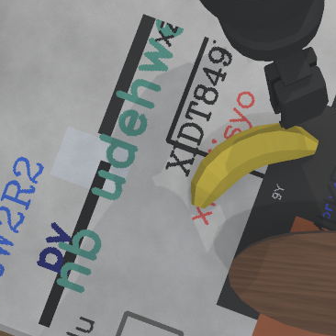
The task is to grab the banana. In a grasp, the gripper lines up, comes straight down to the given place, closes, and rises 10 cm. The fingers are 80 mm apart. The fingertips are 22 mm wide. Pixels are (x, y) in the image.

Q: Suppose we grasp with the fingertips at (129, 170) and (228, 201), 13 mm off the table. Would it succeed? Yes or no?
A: No
